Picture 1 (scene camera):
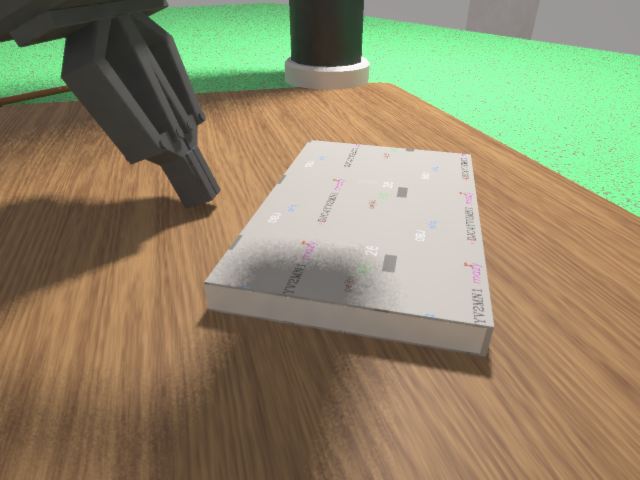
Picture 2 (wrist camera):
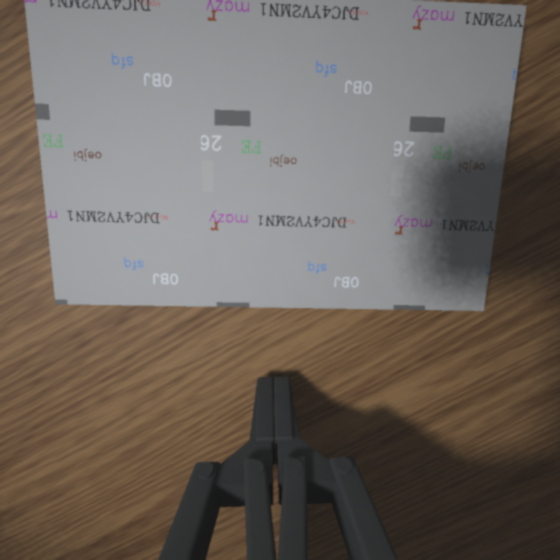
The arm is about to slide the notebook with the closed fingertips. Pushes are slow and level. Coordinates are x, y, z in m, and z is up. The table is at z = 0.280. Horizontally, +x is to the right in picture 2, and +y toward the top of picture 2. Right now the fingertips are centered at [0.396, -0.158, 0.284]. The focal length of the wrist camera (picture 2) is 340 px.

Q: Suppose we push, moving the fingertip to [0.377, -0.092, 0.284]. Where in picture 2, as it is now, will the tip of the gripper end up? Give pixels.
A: [220, 225]

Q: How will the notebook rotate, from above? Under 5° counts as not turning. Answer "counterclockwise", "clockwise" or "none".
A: clockwise
